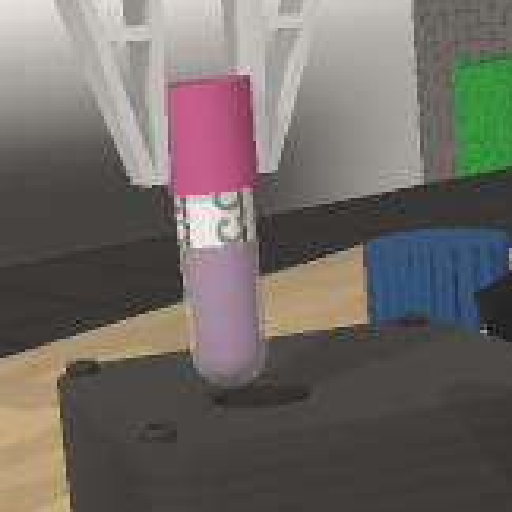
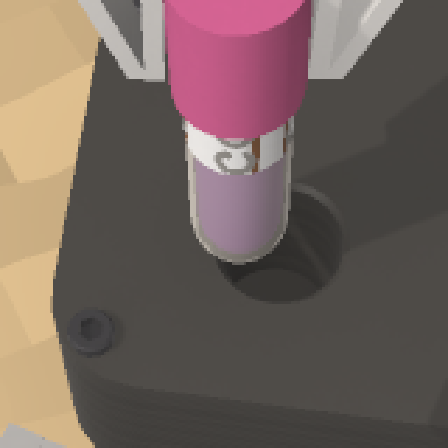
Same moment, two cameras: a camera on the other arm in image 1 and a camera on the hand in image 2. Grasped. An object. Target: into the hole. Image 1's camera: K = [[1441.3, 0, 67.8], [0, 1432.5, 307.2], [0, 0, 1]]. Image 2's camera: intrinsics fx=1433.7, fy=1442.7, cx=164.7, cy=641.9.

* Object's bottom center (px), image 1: (232, 384)
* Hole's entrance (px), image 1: (261, 393)
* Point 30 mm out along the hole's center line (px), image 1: (244, 187)
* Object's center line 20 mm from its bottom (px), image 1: (218, 247)
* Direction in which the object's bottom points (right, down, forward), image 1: [0.12, 0.97, 0.20]
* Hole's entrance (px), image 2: (281, 241)
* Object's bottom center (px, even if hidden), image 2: (240, 237)
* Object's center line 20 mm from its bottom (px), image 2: (239, 132)
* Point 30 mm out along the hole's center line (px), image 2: (296, 74)
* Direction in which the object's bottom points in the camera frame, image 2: [0.06, 0.25, 0.97]
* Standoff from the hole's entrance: 2 mm
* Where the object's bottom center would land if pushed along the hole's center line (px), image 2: (239, 247)
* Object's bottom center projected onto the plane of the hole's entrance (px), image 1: (233, 400)

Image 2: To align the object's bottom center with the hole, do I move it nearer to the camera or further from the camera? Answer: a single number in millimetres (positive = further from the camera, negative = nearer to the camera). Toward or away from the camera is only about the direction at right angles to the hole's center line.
+1

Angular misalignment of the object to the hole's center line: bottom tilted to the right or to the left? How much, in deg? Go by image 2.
1° right

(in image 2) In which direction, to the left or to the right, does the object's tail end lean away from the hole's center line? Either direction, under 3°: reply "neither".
neither
